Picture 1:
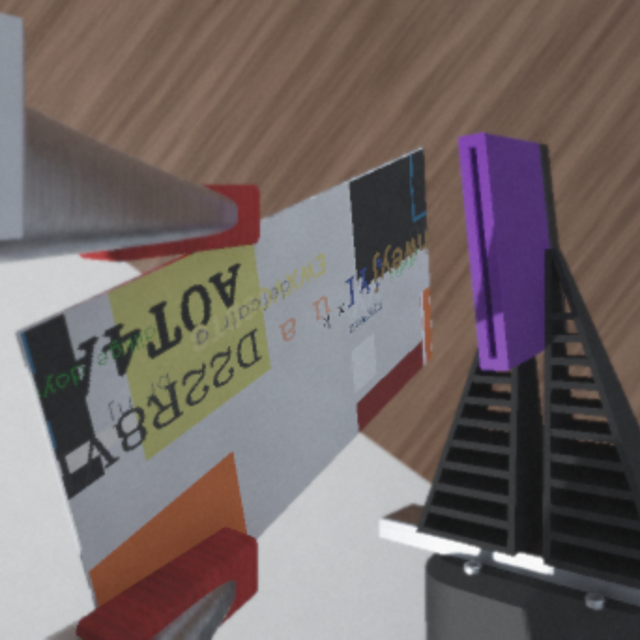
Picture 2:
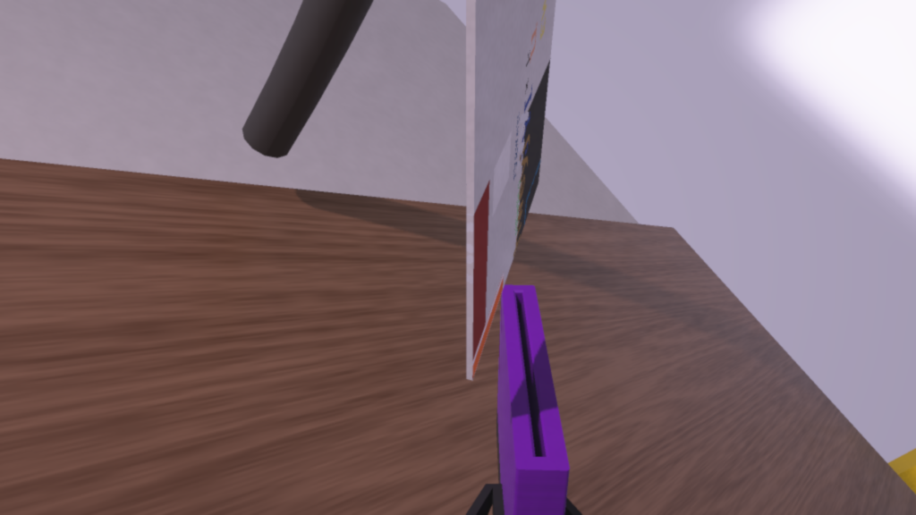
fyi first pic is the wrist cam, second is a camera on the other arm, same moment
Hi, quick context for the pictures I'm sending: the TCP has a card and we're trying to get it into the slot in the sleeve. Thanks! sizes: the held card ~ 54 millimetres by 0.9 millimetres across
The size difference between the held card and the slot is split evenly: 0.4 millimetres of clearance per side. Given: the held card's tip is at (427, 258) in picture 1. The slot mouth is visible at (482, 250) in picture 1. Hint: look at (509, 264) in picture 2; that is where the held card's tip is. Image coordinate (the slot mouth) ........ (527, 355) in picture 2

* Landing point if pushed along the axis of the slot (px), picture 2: (505, 355)
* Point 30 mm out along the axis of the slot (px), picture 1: (417, 260)

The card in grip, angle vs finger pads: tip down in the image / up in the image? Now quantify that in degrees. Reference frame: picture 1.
Up, 16°

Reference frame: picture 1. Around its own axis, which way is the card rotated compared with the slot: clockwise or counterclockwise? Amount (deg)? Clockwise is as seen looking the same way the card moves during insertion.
Clockwise, 15°
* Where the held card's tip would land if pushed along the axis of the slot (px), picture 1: (468, 251)

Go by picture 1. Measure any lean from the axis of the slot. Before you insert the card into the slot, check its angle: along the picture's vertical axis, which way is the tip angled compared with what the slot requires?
Up

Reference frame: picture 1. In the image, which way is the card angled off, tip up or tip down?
Tip up
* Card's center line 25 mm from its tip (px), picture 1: (365, 304)

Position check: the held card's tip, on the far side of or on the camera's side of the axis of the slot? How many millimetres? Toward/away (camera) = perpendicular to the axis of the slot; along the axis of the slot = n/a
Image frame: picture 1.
Far side, 4.4 mm

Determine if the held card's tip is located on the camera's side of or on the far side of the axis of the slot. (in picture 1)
Far side
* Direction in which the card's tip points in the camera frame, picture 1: [0.52, -0.29, 0.80]
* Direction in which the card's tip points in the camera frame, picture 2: [0.01, 0.75, 0.66]

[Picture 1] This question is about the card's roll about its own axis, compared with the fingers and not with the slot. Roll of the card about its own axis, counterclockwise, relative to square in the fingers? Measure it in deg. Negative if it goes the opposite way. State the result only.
-7
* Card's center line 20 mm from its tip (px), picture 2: (514, 171)
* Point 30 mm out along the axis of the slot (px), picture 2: (536, 210)
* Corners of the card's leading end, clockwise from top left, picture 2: (533, 186), (537, 187), (474, 374), (469, 372)

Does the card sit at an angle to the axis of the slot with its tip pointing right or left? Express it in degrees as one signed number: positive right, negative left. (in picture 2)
-1

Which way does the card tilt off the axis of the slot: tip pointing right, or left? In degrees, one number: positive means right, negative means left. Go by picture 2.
-1

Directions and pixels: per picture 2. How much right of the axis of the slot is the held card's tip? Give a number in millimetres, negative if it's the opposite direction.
-4.4

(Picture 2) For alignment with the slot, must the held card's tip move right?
Yes
